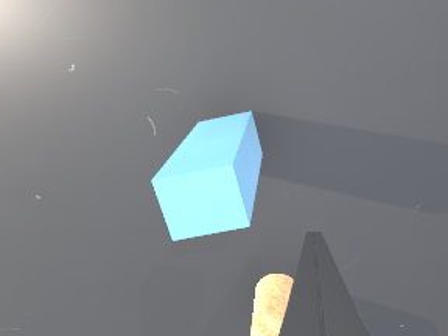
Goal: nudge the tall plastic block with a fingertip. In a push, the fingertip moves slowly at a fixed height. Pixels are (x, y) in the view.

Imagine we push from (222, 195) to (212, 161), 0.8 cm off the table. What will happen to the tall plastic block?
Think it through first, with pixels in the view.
In the view, it goes mostly up.
The center of mass is at (219, 164). Projected to the push's height, it's at (228, 142).
The push's line passes left of the center of mass.
Pushing up, left of the center of mass, turns it clockwise.
Answer: It slides, and turns clockwise by about 20° (seen from above).
